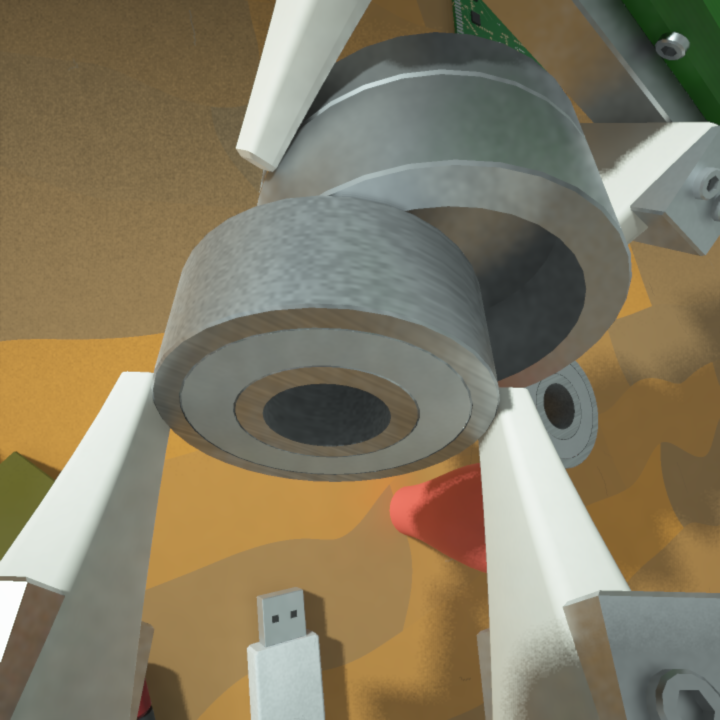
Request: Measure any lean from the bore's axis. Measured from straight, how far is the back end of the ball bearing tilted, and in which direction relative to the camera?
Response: 2°, toward the camera
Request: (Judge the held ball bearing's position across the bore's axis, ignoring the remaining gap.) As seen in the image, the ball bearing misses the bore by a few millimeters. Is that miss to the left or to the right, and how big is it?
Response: To the left, 15.7 mm
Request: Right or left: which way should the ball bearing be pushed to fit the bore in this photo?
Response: It should be pushed to the right.
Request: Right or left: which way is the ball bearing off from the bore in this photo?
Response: It's off to the left.
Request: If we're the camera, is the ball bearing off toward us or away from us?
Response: toward us
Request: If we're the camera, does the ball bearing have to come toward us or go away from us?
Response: away from us
